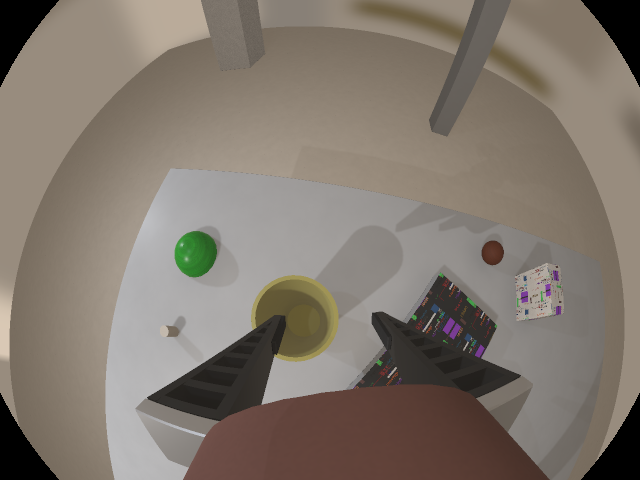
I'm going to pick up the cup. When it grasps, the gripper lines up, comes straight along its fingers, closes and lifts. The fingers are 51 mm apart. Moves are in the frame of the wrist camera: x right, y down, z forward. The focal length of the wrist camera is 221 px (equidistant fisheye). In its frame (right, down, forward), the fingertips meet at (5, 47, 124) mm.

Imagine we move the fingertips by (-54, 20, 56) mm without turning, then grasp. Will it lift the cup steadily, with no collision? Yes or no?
Yes
